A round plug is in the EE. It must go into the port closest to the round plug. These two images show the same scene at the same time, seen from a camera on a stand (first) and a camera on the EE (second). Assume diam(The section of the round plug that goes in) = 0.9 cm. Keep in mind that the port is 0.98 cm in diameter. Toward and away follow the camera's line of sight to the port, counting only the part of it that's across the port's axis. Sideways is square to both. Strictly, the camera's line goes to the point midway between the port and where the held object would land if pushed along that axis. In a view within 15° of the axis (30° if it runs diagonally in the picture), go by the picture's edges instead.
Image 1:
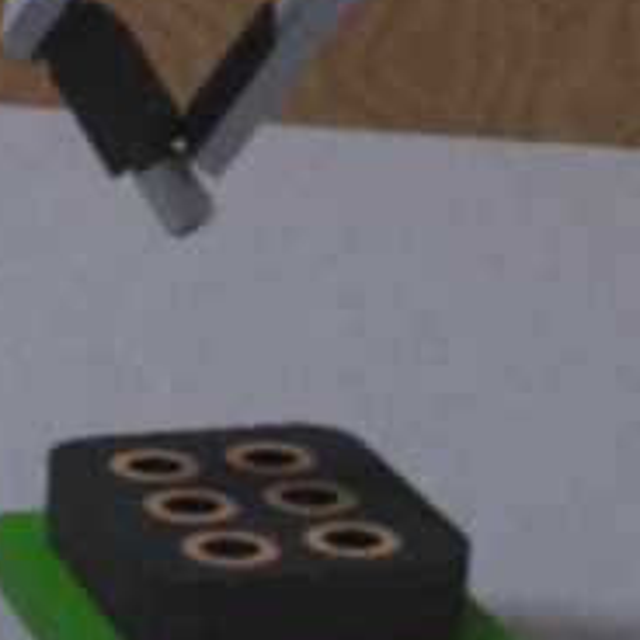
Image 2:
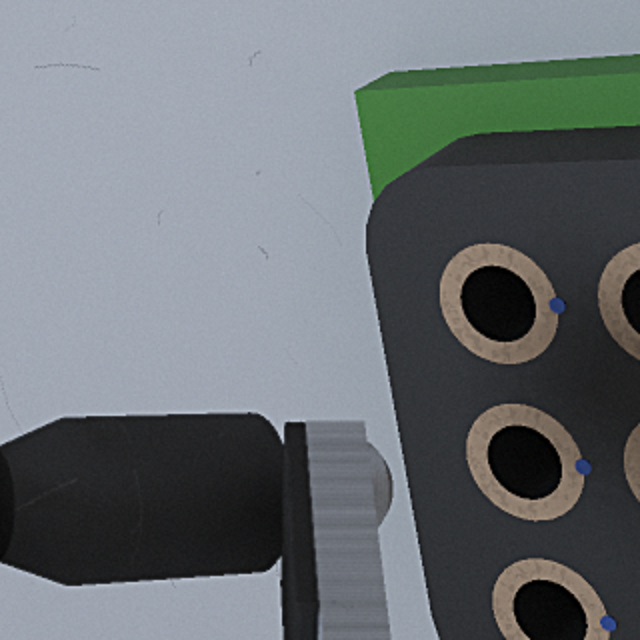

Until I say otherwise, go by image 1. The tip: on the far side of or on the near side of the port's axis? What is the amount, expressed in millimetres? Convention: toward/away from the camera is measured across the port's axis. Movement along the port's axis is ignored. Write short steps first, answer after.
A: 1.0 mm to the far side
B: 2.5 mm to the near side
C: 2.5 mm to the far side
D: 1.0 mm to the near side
Image 1: tip at (195, 228), port at (155, 465)
Image 2: tip at (375, 486), port at (498, 303)
Let g be the gap along the axis, d the offset away from image 1's camera, and s the offset to the right in image 1
s ≈ 5.2 mm
In image 1 it looks 38.8 mm out along the axis: 0.95 g + 0.33 d = 38.8
In image 2 it looks 21.2 mm out along the axis: 0.53 g - 0.69 d - 0.5 s = 21.2
Solving: g = 41.7 mm, d = -2.5 mm
Answer: B
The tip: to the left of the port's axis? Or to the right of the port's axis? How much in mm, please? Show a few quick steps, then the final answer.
Tip at (195, 228), port at (155, 465)
Gap along the axis ≈ 41.9 mm
Pushed straight in, it lands at (186, 471)
Its miss has a component of 31.2 px right
Scale that way ≈ 5.97 px/mm
Offset = 31.2 / 5.97 = 5.2 mm
Answer: right, 5.2 mm
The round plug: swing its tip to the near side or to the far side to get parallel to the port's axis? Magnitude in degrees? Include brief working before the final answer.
If it were straight, the round plug would be seen about 75° from end-on
It's seen about 85° from end-on
Its back end leans 85 - 75 = 10° to the far side, so its tip points to the near side
Answer: far side, 10°
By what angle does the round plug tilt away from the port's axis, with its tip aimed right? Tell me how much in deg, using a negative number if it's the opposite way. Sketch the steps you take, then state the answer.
Tip at (195, 228)
30 mm back along its center line: (100, 70)
If it were straight, that would be at (202, 47)
The difference has a component of 101.6 px left
At about 6.22 px/mm, that's 101.6 / 6.22 = 16.3 mm
Its back end leans asin(16.3 / 30) = 33° that way, so its tip points right
Answer: +33
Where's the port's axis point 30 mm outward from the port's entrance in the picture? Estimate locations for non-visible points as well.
(161, 293)
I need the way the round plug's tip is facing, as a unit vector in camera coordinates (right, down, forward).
[0.52, 0.84, 0.13]
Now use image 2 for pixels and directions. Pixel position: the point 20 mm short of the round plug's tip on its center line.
(198, 494)
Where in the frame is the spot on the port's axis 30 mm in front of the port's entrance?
(385, 401)
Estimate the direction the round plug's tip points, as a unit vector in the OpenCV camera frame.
[0.89, 0.06, 0.46]
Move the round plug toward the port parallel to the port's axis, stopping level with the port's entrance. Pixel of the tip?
(535, 336)
